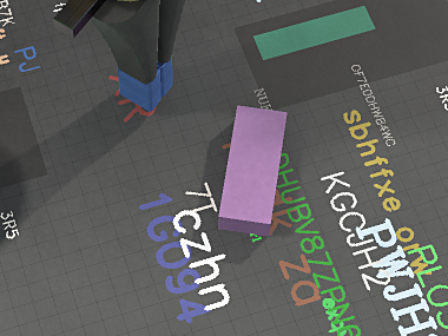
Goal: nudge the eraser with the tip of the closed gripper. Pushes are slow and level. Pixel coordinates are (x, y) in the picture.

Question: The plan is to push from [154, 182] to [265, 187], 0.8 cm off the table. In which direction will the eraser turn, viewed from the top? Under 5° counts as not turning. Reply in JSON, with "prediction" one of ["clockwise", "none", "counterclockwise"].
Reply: {"prediction": "counterclockwise"}

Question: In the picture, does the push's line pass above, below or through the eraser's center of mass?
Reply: Below it
